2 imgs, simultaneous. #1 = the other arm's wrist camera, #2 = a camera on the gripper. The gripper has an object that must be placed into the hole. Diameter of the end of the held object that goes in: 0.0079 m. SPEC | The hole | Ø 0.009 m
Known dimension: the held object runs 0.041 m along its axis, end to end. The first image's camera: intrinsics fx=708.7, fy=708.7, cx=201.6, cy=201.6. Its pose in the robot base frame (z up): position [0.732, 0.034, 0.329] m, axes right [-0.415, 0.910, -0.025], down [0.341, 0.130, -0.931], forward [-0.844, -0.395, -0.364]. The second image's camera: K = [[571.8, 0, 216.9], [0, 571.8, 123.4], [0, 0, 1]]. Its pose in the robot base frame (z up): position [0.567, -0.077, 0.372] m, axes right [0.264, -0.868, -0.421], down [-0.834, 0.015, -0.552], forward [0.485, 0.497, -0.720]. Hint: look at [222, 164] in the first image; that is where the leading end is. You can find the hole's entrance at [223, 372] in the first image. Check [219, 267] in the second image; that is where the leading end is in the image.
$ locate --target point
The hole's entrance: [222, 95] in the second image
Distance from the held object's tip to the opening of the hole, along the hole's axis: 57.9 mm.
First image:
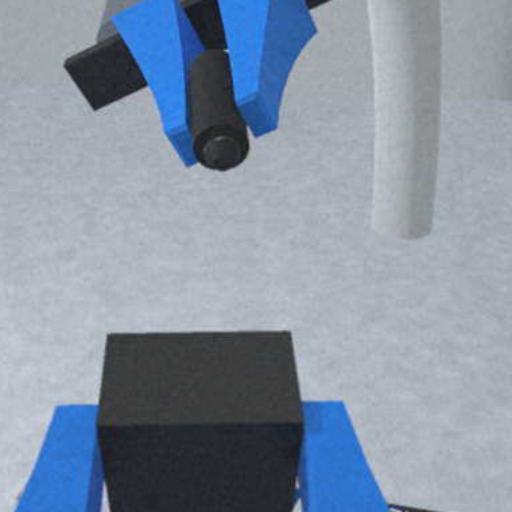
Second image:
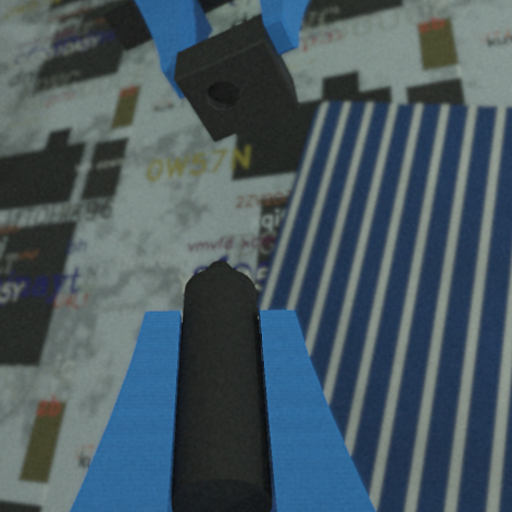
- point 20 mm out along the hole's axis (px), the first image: [219, 281]
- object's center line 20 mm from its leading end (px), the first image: [218, 114]
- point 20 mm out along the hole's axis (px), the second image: [223, 139]
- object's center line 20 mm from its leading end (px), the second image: [220, 362]
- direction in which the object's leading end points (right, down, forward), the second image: [0.00, -0.52, 0.85]
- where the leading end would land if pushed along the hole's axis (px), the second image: [218, 101]
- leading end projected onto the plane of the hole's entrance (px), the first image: [236, 377]

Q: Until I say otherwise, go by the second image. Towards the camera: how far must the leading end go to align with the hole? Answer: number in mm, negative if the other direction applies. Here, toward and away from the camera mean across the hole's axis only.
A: 2

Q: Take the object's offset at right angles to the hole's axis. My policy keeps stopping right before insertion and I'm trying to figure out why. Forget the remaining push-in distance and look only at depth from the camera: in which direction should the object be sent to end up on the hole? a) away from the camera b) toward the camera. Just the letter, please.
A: b

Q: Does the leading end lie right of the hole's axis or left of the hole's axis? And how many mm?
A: 1 mm left

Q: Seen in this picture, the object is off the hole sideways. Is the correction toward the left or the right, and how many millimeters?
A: Toward the right, 1 mm

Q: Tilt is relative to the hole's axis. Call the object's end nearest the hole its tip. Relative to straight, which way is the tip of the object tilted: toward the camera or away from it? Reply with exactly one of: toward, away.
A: away

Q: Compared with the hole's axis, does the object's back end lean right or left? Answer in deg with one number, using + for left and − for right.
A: 0.1

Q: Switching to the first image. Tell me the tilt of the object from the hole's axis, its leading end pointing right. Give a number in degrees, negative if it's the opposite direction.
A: 1.0
